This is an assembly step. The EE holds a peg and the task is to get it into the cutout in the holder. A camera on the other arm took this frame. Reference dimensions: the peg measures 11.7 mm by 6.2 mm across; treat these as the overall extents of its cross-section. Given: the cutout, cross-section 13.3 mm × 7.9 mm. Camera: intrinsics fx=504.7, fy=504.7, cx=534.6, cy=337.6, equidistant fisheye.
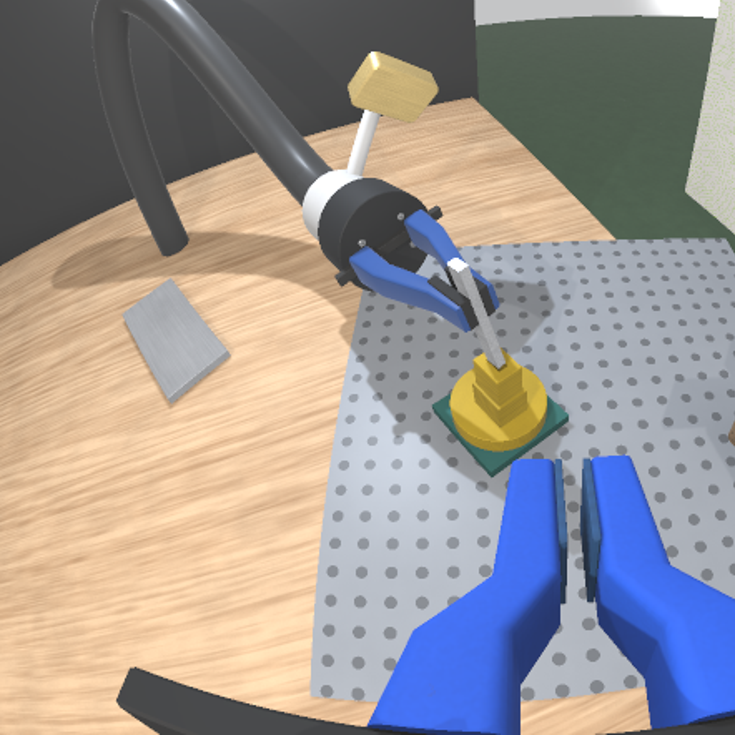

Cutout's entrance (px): (497, 362)
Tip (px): (496, 361)
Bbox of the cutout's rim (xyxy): [486, 353, 508, 372]
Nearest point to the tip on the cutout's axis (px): (497, 360)
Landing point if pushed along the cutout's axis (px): (496, 363)
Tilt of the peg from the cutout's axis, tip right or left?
Right
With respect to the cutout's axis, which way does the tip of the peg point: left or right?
Right
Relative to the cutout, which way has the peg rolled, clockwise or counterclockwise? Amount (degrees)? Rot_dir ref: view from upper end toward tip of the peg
Unclear from this view: probably between 20° clockwise and 8° counterclockwise. I'd look again from closer, or from another side.
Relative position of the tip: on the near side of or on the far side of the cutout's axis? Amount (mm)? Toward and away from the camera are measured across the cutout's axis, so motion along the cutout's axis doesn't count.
Near side, 0.7 mm
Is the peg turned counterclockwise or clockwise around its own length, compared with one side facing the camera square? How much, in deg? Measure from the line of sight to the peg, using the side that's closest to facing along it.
Can't tell exactly from this view: probably between 17° counterclockwise and 45° counterclockwise. A closer look or another angle would help.
